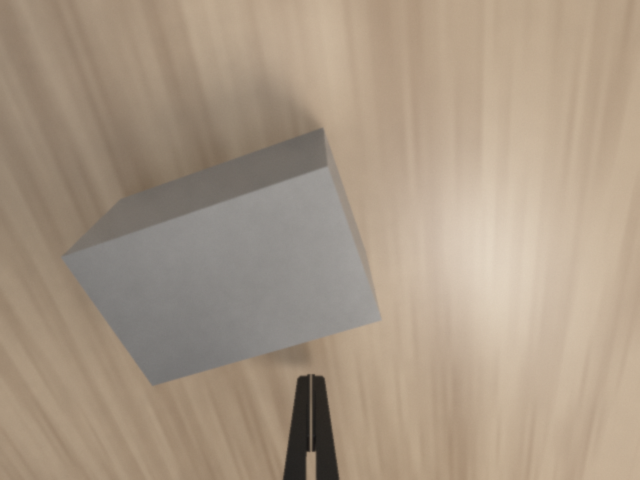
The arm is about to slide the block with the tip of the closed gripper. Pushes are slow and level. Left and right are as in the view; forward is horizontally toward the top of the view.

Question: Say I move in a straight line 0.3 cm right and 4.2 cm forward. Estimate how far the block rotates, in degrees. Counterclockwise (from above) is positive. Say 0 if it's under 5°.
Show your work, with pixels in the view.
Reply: The push goes from (311, 382) to (321, 239).
In the view, it goes mostly up.
The center of mass is at (239, 254). Projected to the push's height, it's at (244, 238).
The push's line passes right of the center of mass.
Pushing up, right of the center of mass, turns it counterclockwise.
Answer: 25

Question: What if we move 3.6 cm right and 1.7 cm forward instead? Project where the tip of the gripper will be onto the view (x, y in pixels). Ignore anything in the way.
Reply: (455, 327)

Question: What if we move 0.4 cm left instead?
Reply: (297, 381)
